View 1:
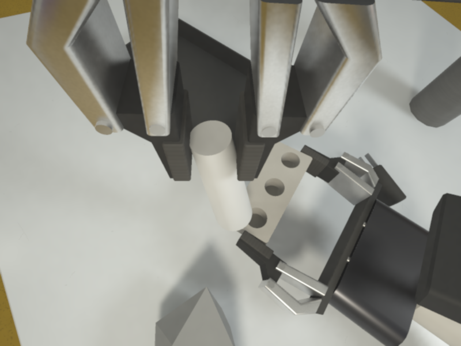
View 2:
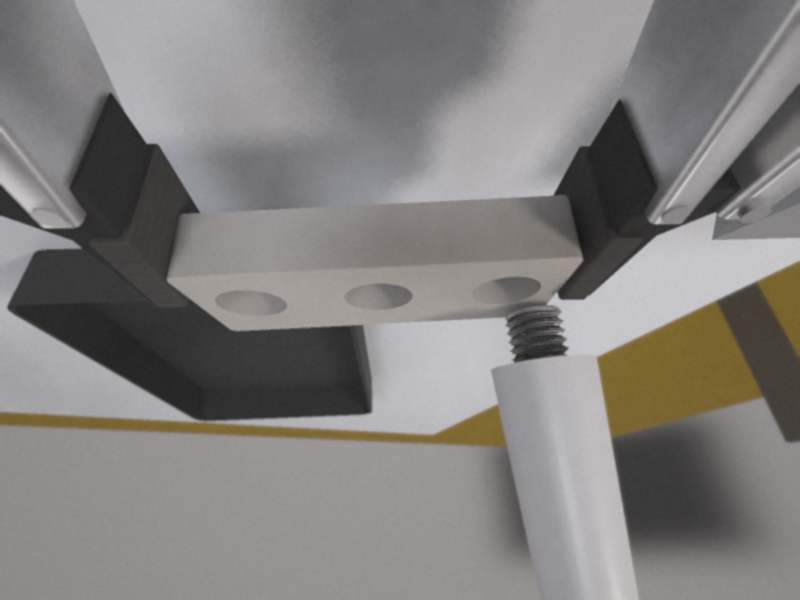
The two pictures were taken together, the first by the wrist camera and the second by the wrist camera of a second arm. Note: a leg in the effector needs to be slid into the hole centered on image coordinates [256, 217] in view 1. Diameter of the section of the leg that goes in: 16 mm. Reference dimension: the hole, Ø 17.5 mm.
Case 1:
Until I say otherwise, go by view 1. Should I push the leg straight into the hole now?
Not yet. Tilt the leg's rear end 7° to the right, pivoting on its tip. Shift the leg 0.0165 m to the right and 0.0049 m away from the viewer. Then guide it straight in.
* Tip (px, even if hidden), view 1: (235, 218)
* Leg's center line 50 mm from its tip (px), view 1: (227, 193)
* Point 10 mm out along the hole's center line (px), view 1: (257, 213)
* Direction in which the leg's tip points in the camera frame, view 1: [0.11, 0.48, 0.87]
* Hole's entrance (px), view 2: (505, 291)
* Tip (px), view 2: (531, 312)
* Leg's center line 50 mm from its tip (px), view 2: (568, 502)
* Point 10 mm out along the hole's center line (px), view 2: (511, 328)
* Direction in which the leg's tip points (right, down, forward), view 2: [-0.10, -0.96, 0.27]
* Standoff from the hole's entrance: 0.0010 m
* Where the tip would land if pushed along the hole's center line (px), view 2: (531, 308)
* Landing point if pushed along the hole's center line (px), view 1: (235, 219)
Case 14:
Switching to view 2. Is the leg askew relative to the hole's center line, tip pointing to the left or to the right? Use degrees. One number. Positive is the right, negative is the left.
-1
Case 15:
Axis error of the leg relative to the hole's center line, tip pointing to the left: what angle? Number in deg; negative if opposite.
1
